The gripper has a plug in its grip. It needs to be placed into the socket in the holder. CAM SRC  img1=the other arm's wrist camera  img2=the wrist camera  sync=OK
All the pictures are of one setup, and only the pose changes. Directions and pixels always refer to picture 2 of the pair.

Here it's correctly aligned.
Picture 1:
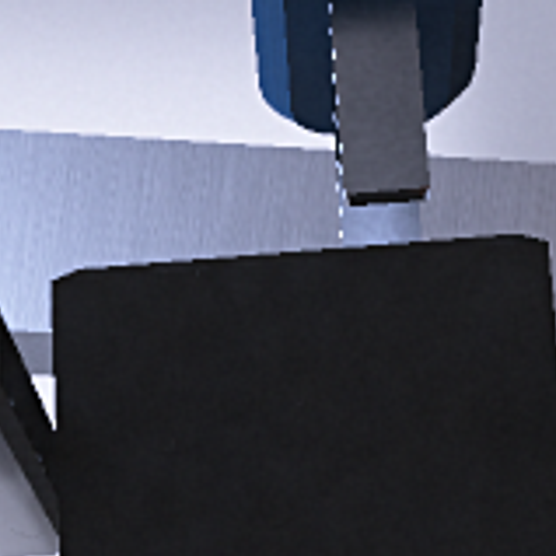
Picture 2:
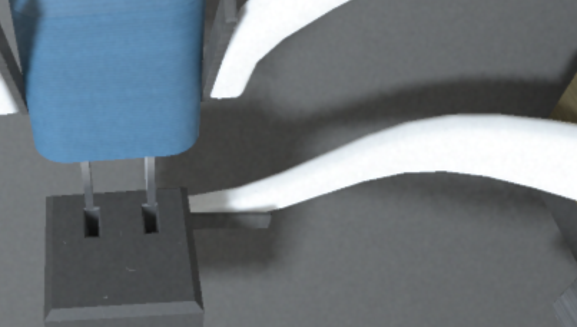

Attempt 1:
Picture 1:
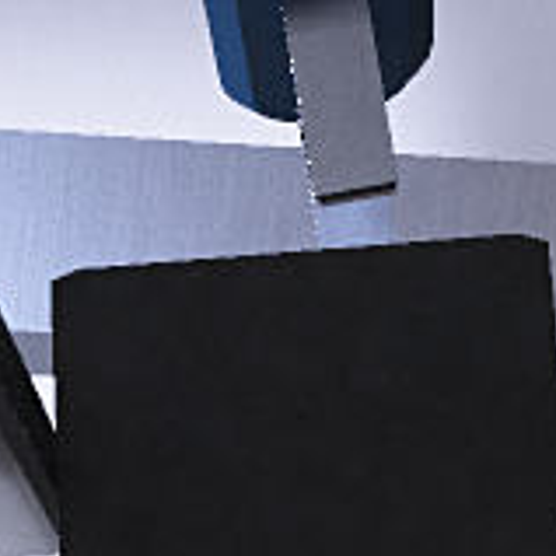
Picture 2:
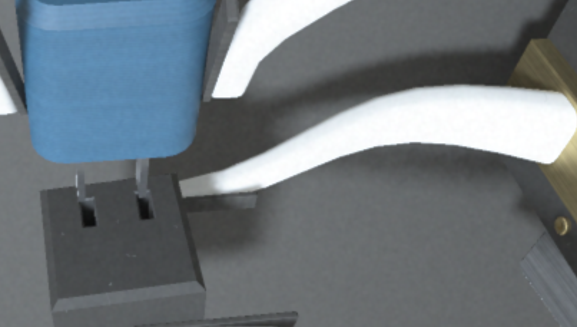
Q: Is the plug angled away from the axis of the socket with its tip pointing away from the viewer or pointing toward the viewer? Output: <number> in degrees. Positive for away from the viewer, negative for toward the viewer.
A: 5

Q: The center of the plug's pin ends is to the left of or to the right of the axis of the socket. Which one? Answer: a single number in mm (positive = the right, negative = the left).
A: -1.0

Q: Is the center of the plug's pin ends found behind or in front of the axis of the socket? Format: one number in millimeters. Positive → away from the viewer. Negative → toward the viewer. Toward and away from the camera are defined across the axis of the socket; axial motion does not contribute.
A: -1.9

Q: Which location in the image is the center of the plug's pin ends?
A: [110, 188]

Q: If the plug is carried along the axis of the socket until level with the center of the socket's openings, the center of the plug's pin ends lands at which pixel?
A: [112, 215]

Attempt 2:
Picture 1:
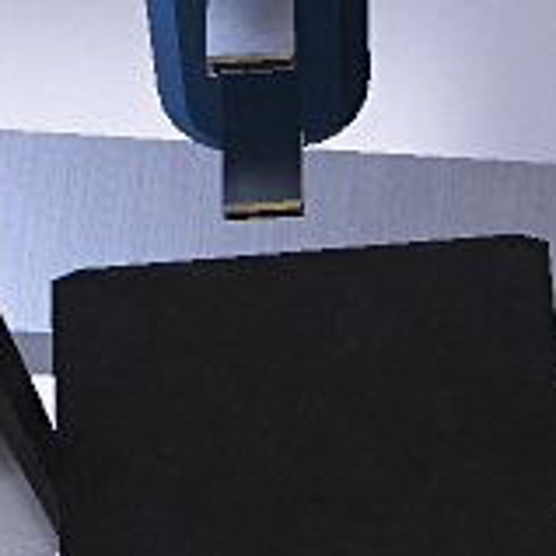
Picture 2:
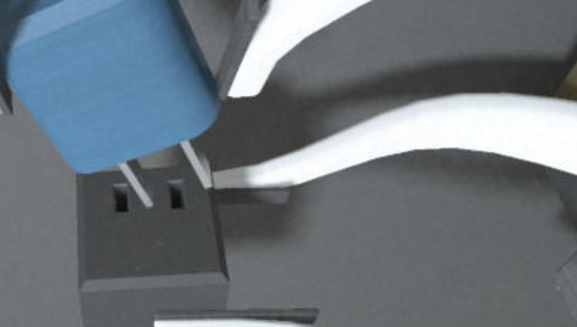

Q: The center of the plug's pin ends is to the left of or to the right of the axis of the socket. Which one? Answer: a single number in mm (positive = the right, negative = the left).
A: 6.3

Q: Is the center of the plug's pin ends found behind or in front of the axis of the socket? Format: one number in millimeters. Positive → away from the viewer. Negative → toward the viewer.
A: -8.7

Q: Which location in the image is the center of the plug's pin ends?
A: [178, 186]

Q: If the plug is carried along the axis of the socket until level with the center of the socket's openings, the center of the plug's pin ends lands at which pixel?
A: [177, 226]
